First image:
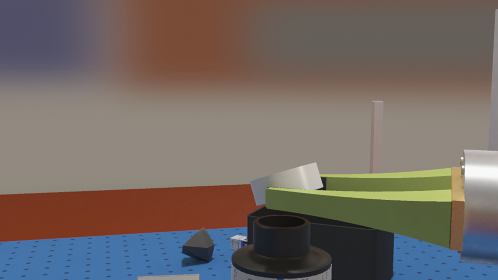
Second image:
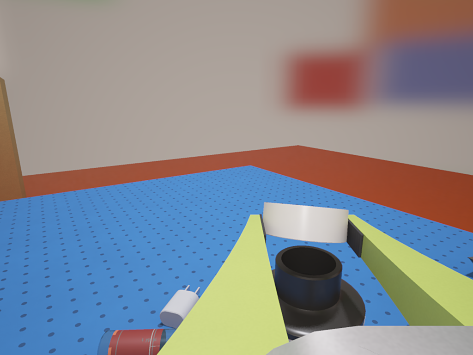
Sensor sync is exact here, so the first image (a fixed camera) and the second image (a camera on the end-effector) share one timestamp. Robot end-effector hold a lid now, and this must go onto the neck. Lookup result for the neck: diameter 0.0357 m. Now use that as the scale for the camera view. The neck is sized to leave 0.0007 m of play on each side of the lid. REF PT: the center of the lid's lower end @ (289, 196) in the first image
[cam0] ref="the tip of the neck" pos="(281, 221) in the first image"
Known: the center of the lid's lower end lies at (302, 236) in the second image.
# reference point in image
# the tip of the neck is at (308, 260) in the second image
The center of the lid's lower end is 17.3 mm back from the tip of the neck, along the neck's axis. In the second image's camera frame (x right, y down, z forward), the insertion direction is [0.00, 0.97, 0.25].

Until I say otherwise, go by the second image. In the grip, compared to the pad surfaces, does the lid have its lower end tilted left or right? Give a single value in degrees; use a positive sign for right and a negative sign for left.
-5

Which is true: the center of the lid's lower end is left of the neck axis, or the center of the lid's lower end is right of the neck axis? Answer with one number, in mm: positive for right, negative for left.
-3.6

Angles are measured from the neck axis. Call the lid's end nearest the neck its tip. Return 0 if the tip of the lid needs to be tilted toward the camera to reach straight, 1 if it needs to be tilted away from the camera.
1

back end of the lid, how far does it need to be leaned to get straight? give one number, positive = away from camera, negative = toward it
-20°

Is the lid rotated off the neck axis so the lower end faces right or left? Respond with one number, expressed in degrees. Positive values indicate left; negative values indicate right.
0

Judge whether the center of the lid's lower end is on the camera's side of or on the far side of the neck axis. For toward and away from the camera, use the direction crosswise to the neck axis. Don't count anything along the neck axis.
Camera's side

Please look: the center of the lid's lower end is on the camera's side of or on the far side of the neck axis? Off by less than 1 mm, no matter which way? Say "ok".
Camera's side

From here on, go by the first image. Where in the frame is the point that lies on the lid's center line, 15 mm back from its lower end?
(283, 172)

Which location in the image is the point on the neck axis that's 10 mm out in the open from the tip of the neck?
(281, 205)

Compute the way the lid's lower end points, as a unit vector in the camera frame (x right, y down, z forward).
[0.27, 0.96, -0.09]

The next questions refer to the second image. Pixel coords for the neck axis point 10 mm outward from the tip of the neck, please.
(309, 243)

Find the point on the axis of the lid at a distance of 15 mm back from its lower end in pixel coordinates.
(304, 206)

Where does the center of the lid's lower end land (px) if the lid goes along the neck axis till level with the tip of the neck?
(300, 266)

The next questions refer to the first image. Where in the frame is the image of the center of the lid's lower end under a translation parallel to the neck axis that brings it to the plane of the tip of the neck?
(289, 224)

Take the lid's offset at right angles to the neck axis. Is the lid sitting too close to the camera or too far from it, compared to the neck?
Too close

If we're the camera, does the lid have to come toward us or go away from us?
away from us

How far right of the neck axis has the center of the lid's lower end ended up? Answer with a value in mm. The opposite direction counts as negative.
+4.9

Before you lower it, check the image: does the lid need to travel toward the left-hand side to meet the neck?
Yes
